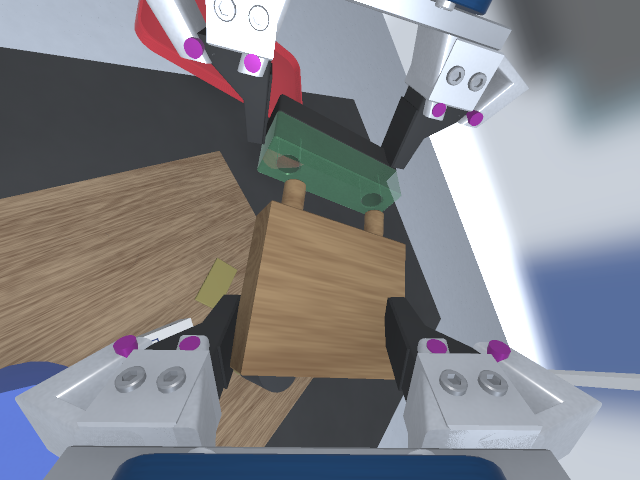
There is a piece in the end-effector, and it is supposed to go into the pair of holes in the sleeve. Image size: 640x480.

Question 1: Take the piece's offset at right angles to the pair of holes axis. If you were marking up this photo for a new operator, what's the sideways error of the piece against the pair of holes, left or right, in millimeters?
Right, 2 mm

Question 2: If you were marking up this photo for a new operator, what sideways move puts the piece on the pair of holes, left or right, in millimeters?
Left, 2 mm

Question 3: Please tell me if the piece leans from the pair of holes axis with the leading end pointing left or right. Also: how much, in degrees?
right, 6 degrees

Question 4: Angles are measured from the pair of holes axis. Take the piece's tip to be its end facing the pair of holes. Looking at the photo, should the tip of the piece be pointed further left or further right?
It should be pointed further left.

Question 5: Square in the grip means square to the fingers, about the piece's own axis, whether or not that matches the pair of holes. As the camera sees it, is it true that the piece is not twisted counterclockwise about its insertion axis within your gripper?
Yes

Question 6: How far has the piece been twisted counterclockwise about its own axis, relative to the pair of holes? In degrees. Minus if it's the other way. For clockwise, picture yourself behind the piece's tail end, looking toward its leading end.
-1

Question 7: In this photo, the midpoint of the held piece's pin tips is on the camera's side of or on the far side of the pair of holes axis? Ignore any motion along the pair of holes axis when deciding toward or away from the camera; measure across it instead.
far side

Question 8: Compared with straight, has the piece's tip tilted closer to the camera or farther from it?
Closer to the camera.

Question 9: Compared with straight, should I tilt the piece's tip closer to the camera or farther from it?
Farther from the camera.

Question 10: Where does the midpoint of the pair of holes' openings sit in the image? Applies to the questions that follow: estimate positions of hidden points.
[333, 184]

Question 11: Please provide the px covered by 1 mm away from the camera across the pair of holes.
2.0

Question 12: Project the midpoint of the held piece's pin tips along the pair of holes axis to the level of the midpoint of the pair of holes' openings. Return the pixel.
[337, 196]

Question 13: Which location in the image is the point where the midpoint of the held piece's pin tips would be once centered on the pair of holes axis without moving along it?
[333, 187]

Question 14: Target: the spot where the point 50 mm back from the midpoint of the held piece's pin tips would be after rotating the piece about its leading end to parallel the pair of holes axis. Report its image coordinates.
[342, 337]
